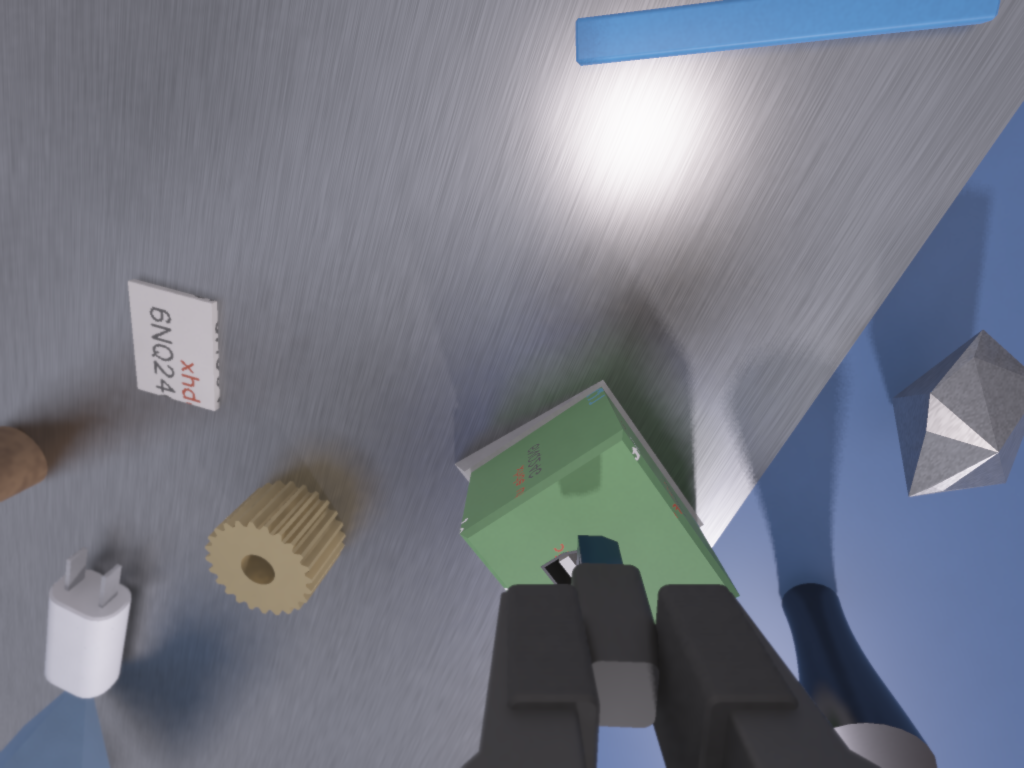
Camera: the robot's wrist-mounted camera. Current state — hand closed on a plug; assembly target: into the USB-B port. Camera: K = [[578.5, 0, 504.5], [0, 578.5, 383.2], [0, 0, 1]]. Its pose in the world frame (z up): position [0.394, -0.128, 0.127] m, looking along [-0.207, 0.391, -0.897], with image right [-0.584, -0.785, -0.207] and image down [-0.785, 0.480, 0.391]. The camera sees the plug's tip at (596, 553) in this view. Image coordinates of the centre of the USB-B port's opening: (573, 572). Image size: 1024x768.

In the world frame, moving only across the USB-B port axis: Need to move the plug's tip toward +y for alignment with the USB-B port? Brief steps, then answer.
Move to the right ≈ -5.1 mm, along [-0.41, -0.89, -0.21]
Move further from the camera ≈ 7.8 mm, along [-0.91, 0.40, 0.09]
y: -5.1 × -0.89 + 7.8 × 0.4 = 7.7 mm
Answer: Yes

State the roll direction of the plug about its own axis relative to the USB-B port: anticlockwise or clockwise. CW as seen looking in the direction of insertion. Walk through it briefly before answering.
Across its tip, its midline runs from (576, 553) to (616, 554)
Matched to the USB-B port, that would run from (580, 563) to (613, 544)
So it's rolled about 36° clockwise
Answer: Clockwise

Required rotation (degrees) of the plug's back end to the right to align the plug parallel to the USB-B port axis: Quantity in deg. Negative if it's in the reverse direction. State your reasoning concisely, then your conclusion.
Tip at (596, 553)
30 mm back along its center line: (619, 681)
If it were straight, that would be at (626, 678)
The difference has a component of 7.0 px to the left
At about 7.51 px/mm, that's 7.0 / 7.51 = 0.9 mm
Its back end leans asin(0.9 / 30) = 2° that way, so its tip points to the right
Answer: 2

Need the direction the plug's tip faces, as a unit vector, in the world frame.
[0.00, 0.20, -0.98]

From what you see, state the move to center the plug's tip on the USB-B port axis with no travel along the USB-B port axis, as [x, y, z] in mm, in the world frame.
[-5.0, 7.6, 1.8]

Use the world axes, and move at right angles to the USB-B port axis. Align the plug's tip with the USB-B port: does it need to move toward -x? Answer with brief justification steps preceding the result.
Move to the right ≈ -5.1 mm, along [-0.41, -0.89, -0.21]
Move further from the camera ≈ 7.8 mm, along [-0.91, 0.40, 0.09]
x: -5.1 × -0.41 + 7.8 × -0.91 = -5.0 mm
Answer: Yes

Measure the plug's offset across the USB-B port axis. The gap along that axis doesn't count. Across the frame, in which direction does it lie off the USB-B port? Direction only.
right

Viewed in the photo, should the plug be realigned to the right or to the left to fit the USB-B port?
Left

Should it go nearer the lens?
No

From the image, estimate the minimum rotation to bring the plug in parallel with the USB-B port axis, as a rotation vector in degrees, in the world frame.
[2, 0, 0]
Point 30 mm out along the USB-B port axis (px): (591, 690)
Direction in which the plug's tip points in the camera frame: [0.05, -0.29, 0.96]
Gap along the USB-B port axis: 6.9 mm
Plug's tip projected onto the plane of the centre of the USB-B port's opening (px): (592, 534)
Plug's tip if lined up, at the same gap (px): (576, 594)
